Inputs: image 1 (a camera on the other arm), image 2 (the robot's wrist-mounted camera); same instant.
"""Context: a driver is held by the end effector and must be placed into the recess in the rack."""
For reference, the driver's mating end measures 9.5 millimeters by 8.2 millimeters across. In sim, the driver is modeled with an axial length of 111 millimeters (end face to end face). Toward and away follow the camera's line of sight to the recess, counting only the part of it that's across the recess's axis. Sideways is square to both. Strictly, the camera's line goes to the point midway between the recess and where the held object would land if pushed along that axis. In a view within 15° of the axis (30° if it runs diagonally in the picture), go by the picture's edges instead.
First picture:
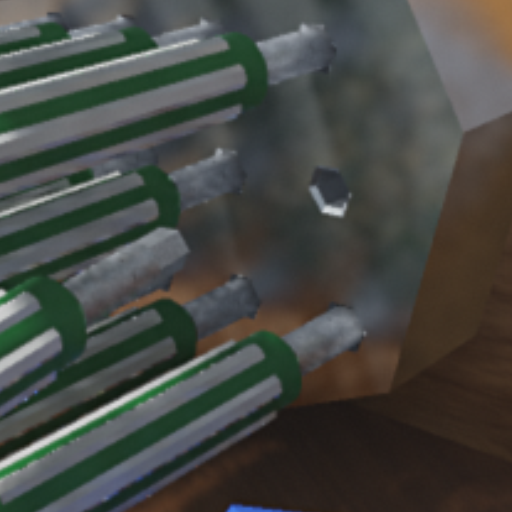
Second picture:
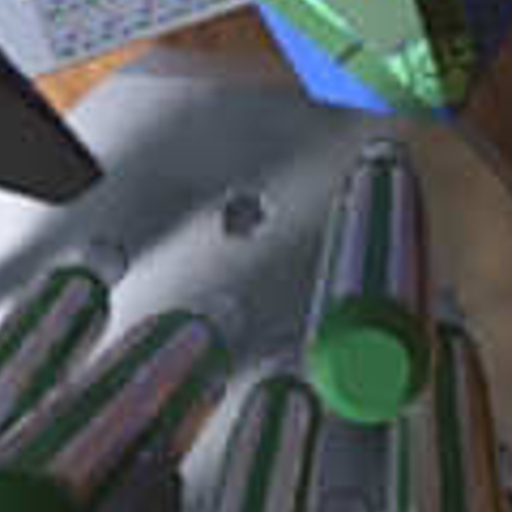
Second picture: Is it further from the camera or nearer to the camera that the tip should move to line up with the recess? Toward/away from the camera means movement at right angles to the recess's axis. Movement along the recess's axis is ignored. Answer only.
nearer
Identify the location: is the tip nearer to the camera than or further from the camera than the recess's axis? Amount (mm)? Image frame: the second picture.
4.0 mm further
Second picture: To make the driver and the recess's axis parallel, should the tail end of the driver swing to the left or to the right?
right
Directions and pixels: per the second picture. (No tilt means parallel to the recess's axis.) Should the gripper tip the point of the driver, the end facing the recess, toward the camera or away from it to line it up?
Toward the camera
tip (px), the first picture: (173, 246)
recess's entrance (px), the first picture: (329, 190)
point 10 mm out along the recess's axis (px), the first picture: (299, 203)
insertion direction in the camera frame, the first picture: [0.71, -0.18, 0.68]
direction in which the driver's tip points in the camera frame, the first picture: [0.57, -0.22, 0.79]
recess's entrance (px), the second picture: (242, 214)
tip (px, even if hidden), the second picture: (219, 317)
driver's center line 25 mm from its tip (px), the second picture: (190, 351)
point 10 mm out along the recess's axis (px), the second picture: (236, 229)
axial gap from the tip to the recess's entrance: 42.6 mm
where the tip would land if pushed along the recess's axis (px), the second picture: (250, 238)
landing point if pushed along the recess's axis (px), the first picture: (312, 187)
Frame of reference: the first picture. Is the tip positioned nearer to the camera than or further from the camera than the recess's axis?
further
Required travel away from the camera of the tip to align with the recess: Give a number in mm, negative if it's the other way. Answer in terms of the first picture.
-4.9
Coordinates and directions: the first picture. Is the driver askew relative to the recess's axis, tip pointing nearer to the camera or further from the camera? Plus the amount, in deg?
9° further
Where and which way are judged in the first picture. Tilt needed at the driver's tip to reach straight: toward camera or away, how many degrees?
Toward, 9°
